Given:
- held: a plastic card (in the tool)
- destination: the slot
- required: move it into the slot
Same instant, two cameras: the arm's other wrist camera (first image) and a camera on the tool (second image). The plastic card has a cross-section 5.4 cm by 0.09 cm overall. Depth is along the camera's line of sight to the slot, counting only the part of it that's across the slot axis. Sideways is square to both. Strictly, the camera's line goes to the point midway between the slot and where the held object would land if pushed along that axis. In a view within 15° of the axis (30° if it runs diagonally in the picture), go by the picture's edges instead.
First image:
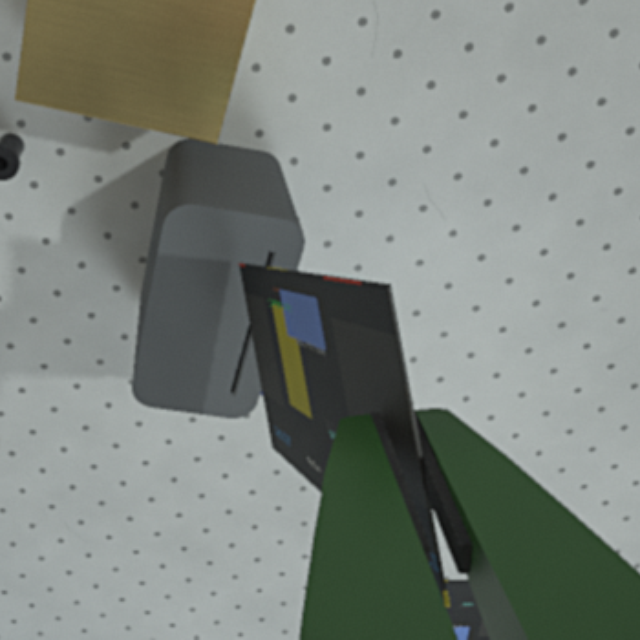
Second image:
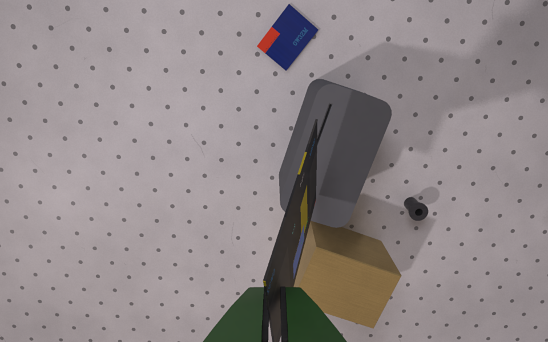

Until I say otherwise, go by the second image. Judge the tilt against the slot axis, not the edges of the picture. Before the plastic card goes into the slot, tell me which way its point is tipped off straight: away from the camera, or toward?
Toward
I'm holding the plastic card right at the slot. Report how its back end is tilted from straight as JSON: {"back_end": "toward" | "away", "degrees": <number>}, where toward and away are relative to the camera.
{"back_end": "away", "degrees": 19}
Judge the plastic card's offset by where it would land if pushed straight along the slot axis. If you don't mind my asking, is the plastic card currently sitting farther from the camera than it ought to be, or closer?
farther
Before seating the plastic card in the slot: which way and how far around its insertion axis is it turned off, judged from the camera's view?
counterclockwise 18°
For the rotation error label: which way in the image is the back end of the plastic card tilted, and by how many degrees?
Left, 24°
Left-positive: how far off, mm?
1.1 mm
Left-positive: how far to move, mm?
-1.1 mm
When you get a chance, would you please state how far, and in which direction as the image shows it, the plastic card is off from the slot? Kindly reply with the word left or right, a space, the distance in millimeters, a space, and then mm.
left 1.1 mm
